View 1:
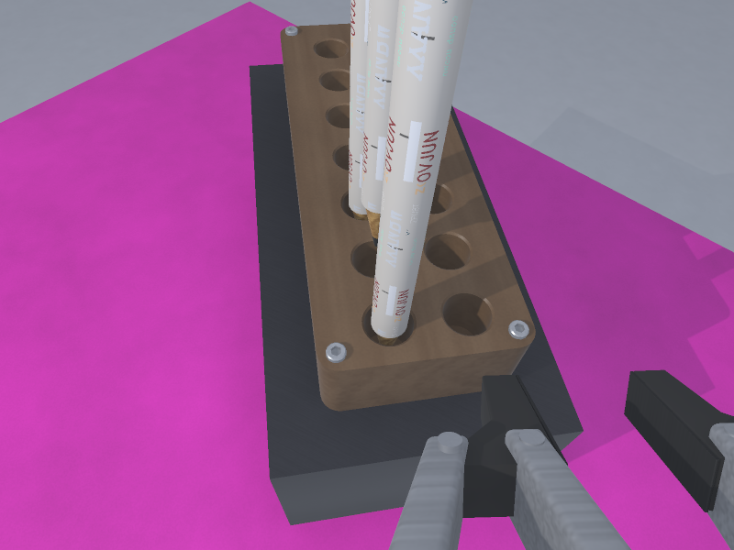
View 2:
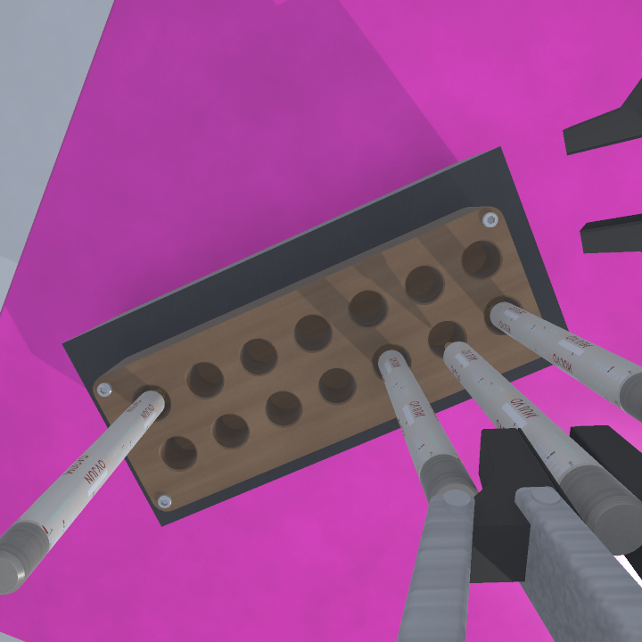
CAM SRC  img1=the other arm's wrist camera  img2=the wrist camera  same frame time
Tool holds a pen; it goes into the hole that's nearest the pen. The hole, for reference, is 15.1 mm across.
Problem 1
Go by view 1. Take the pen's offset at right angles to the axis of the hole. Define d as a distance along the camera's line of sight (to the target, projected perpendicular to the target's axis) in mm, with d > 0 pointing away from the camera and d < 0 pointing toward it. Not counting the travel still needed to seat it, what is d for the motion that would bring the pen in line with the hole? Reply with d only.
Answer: -1
